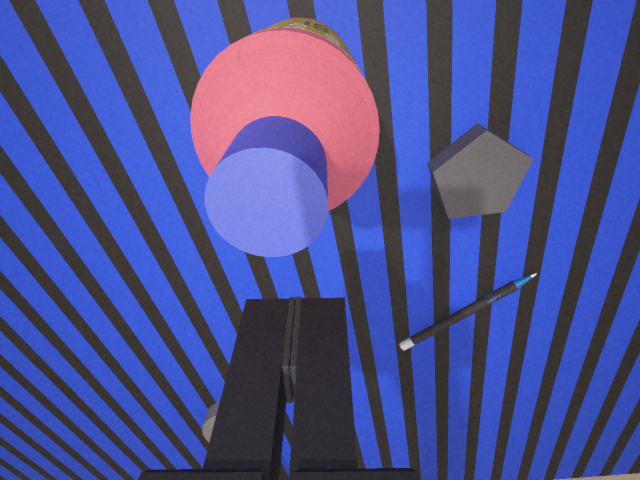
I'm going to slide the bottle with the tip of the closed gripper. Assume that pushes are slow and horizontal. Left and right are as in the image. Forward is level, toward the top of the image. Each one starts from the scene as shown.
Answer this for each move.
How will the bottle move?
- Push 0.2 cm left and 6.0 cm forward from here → It starts to tip over.
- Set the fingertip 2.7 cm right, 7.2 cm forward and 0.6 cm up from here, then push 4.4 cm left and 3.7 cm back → It starts to tip over.
